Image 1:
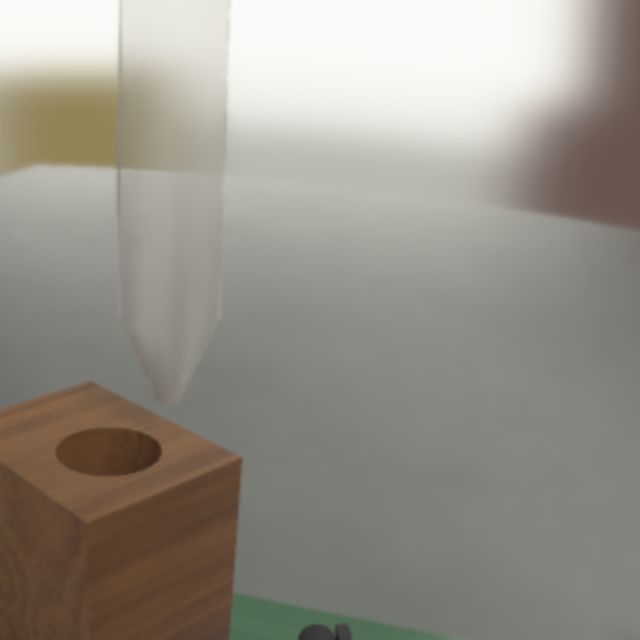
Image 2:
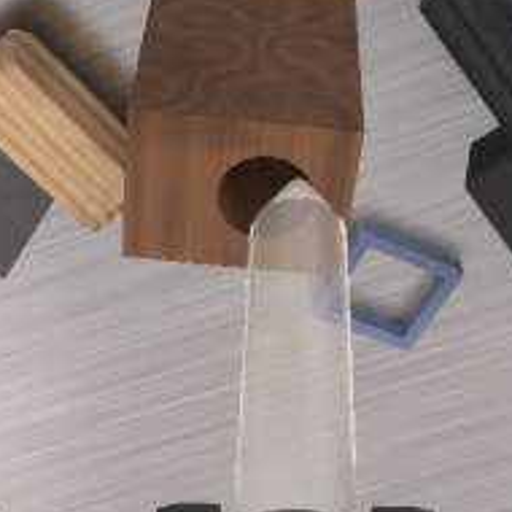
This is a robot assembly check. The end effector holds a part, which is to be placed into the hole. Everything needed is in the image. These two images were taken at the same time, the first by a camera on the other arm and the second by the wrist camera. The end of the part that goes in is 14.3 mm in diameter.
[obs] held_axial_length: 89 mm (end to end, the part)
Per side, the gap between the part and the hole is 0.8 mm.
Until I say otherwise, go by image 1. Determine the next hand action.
Move the part 8.8 mm left and 1.3 mm to the near side. Then push it straight in.
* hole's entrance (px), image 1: (108, 450)
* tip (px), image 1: (168, 398)
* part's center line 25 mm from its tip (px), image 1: (170, 231)
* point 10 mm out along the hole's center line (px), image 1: (108, 389)
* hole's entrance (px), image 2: (265, 198)
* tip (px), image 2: (298, 188)
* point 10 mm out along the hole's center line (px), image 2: (263, 233)
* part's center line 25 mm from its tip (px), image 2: (297, 288)
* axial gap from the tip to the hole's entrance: 8.0 mm
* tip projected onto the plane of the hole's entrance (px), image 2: (298, 161)
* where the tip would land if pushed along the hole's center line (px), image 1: (167, 446)

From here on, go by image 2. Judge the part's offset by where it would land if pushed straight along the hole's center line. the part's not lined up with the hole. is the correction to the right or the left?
to the left
